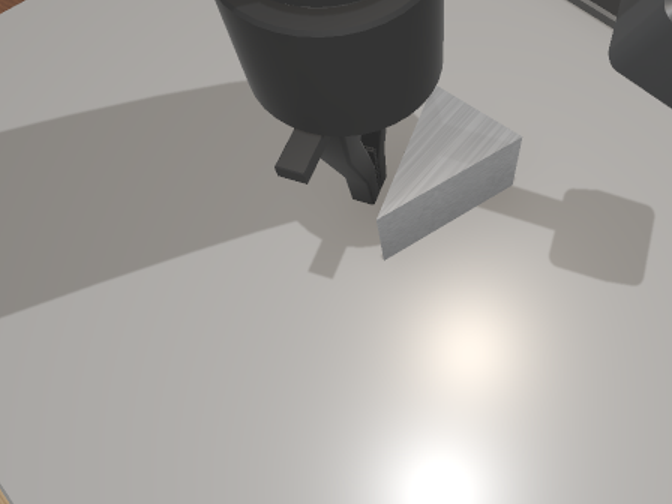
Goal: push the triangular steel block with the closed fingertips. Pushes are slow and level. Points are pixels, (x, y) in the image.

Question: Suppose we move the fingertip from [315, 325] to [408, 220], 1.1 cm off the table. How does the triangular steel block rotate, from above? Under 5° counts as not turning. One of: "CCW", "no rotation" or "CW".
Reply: no rotation
